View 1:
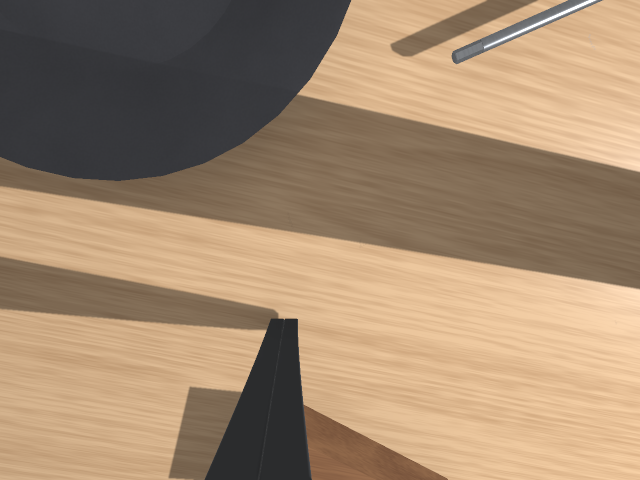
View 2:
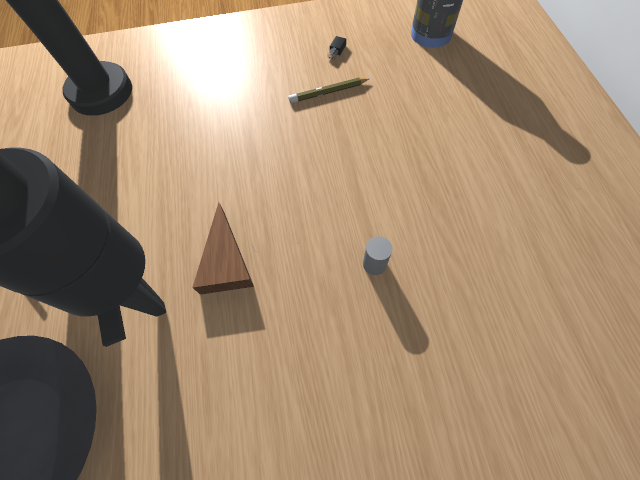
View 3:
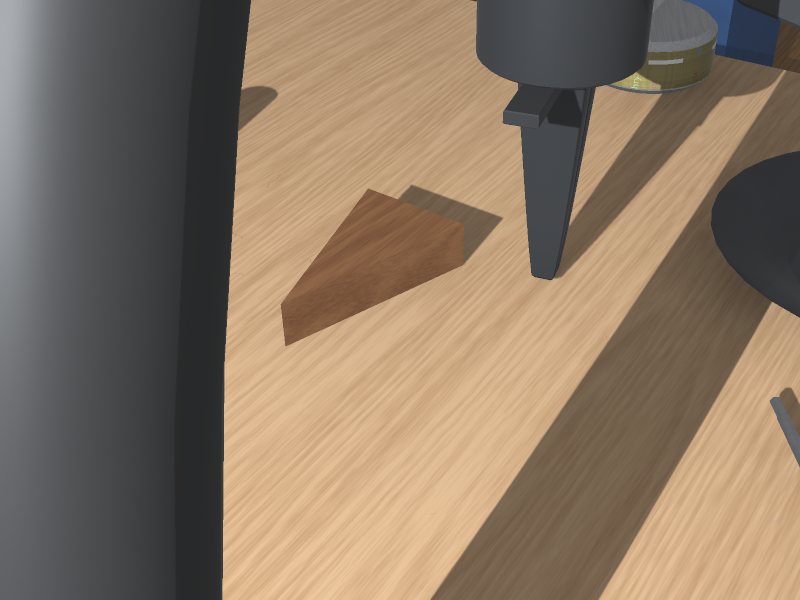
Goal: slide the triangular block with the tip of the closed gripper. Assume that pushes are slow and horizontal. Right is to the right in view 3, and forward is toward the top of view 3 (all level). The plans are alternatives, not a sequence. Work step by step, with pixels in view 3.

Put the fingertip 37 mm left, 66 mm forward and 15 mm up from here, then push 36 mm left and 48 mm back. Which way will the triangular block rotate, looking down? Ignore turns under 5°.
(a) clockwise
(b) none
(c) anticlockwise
Center of mass: [374, 256]
Path: [463, 178] to [394, 229]
The line of the push goes through the center of mass.
That leaves almost no lever to turn it.
Answer: b

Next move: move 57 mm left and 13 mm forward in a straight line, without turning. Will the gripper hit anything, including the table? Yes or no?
Path of the gripper's tip: [545, 273] to [427, 260]
Height above the table: 4 mm to 4 mm
After 34 mm, a finger hits the triangular block at [463, 224].
Answer: Yes

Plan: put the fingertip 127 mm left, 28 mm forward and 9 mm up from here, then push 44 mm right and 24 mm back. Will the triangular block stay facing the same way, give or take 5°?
Center of mass: [374, 256]
Path: [287, 230] to [373, 255]
Looking along the push, its line passes 1 mm right of the center of mass.
That leaves almost no lever to turn it.
Answer: Yes

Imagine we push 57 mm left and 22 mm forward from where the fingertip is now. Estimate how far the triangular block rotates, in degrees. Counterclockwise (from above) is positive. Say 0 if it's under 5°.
Center of mass: [374, 256]
Path: [545, 273] to [428, 249]
Looking along the push, its line passes 26 mm right of the center of mass.
Pushing on the right turns it counterclockwise.
Answer: 18

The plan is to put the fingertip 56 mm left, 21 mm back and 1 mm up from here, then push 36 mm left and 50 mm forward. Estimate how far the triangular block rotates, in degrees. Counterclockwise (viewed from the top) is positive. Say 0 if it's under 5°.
Center of mass: [374, 256]
Path: [431, 299] to [357, 242]
Looking along the push, its line passes 7 mm right of the center of mass.
Pushing on the right turns it counterclockwise.
Answer: 44

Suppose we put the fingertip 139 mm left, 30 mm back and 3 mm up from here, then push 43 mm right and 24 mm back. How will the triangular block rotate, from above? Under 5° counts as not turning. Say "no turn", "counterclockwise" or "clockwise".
Center of mass: [374, 256]
Path: [253, 310] to [343, 341]
Looking along the push, its line passes 58 mm right of the center of mass.
Pushing on the right turns it counterclockwise.
Answer: counterclockwise
